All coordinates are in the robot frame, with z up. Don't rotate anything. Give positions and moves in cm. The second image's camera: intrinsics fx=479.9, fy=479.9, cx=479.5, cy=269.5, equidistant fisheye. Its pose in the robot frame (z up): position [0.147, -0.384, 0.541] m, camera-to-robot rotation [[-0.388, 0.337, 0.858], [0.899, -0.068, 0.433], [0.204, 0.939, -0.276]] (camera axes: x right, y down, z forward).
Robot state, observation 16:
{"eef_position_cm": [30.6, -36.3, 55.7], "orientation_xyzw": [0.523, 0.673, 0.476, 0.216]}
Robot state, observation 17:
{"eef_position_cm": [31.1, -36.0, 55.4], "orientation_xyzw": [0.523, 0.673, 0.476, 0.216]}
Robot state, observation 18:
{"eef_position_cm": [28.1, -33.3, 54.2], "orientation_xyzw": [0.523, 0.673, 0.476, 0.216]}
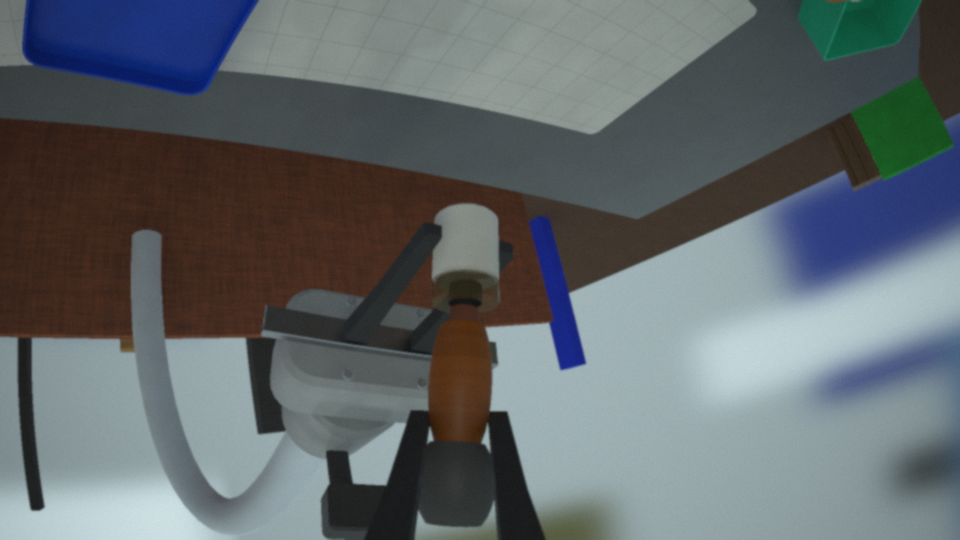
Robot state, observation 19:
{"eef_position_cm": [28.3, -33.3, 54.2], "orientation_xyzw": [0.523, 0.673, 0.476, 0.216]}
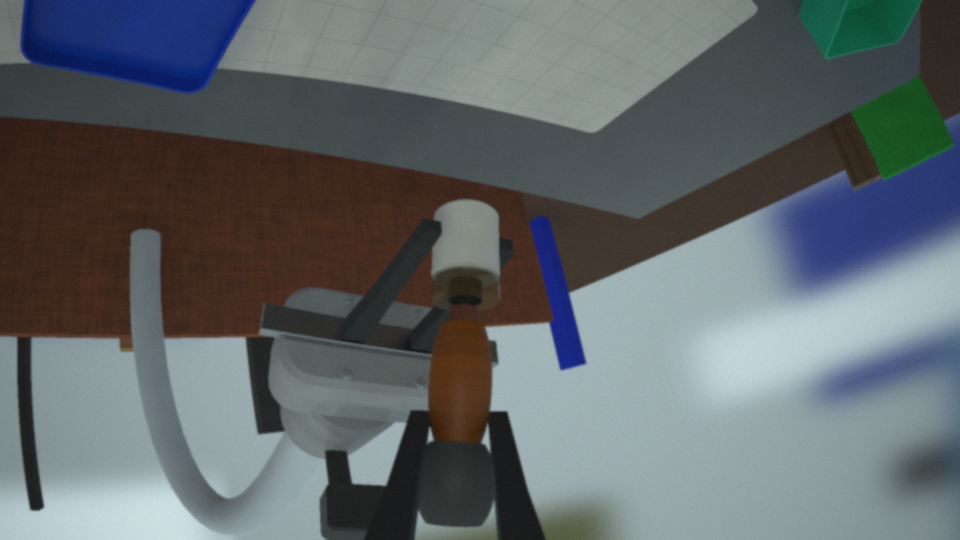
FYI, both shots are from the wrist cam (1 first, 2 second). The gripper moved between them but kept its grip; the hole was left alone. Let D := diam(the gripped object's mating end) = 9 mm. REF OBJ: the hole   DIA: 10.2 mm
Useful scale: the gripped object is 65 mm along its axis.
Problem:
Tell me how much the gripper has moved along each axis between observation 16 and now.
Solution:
[-2.3, 3.0, -1.5]
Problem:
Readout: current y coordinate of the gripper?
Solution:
-33.3
